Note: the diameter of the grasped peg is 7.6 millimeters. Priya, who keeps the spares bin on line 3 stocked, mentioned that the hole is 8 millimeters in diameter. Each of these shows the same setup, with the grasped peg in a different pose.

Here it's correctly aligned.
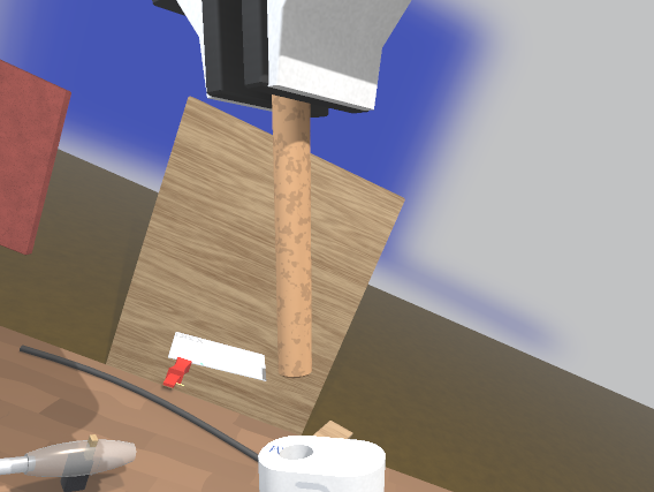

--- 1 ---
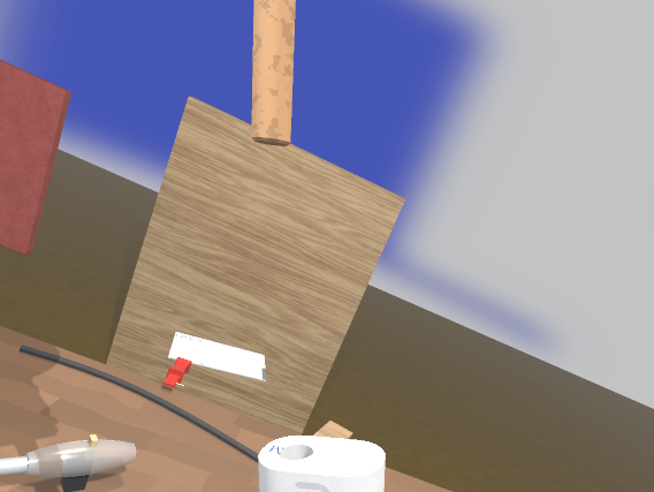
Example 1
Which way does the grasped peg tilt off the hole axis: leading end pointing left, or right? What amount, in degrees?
3.0° left
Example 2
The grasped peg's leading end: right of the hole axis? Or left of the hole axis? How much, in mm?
4 mm left
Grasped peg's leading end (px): (271, 143)
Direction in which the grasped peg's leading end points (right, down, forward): [-0.10, 0.97, 0.22]

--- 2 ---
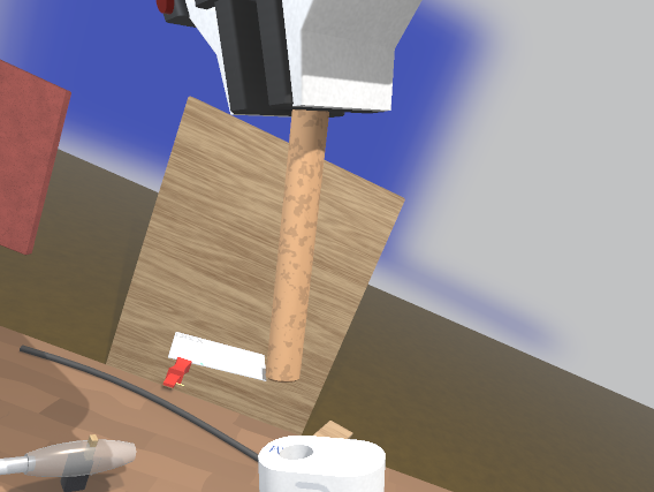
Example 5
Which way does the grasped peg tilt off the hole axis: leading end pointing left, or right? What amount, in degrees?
6.7° left
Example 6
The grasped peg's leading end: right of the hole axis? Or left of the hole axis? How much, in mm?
3 mm left
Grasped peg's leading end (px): (282, 378)
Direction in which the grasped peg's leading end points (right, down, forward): [-0.14, 0.98, 0.14]

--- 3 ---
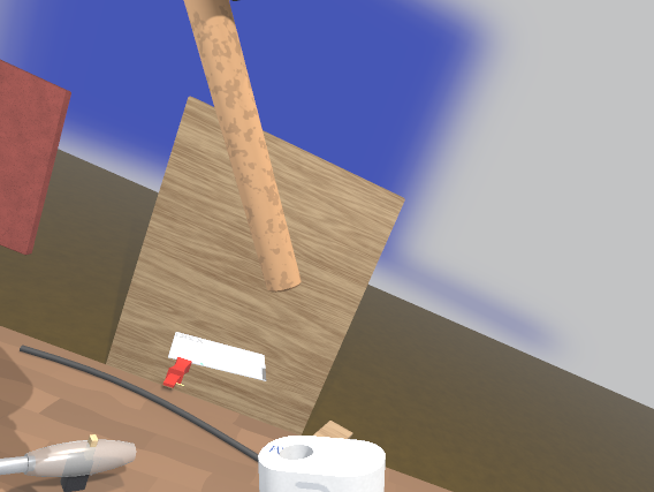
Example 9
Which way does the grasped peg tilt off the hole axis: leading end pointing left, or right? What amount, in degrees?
13.2° right
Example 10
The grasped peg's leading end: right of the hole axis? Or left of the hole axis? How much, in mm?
2 mm left
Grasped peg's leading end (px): (284, 287)
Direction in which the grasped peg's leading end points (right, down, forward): [0.15, 0.91, 0.39]

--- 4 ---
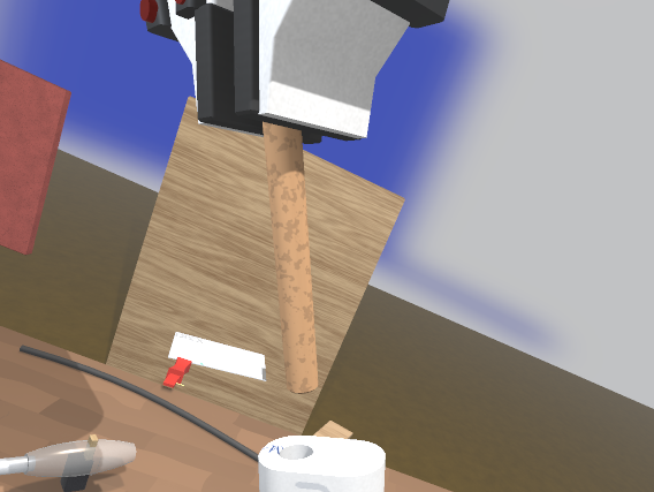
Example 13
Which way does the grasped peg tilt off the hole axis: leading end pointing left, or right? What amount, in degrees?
3.4° right
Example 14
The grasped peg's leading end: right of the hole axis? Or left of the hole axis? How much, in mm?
2 mm right
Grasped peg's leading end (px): (302, 387)
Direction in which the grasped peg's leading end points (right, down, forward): [-0.01, 0.94, 0.35]
